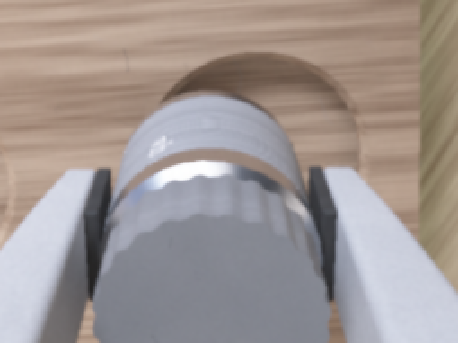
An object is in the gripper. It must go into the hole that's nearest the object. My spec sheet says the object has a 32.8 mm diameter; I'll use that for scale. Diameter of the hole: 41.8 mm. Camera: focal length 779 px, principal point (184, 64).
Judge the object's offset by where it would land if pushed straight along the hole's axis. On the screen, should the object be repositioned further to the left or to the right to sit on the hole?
It should be repositioned further to the right.
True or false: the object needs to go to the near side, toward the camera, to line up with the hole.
False
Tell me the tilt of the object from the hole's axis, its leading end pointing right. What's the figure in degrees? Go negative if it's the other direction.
0.0
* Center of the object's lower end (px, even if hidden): (209, 169)
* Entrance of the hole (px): (256, 161)
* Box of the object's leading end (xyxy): [133, 97, 285, 236]
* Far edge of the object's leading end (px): (215, 236)
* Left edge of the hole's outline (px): (151, 168)
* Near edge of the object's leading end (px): (202, 97)
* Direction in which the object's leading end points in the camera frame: [0.03, -0.28, 0.96]
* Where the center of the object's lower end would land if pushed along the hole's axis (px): (209, 153)
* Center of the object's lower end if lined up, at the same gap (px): (258, 176)
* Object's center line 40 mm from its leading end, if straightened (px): (210, 287)
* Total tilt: 0.0°
